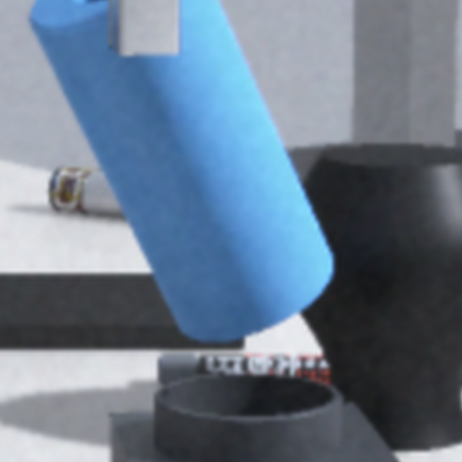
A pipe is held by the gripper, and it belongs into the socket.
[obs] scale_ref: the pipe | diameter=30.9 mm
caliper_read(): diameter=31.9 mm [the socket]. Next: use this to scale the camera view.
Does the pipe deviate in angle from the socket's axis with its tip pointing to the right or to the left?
right

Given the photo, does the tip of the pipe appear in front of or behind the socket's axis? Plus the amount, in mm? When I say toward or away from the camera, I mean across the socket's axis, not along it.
Can't tell exactly from this view: probably between 5.0 mm in front and 7.0 mm behind. I'd look again from closer, or from another side.

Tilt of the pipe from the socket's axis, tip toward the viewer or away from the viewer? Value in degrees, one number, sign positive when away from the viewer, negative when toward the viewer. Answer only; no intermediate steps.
19

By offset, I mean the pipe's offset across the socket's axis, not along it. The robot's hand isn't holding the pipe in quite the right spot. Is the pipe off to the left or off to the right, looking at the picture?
It's off to the right.

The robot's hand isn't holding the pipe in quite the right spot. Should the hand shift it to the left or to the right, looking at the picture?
It should shift it to the left.
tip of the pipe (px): x=254, y=289
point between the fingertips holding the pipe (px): x=122, y=37
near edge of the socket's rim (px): x=247, y=416
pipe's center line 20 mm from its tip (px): x=213, y=201
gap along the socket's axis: 19.5 mm
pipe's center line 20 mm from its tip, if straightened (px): x=255, y=182
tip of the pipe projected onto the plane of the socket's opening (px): x=254, y=392
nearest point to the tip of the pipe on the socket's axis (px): x=248, y=291
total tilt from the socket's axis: 29°
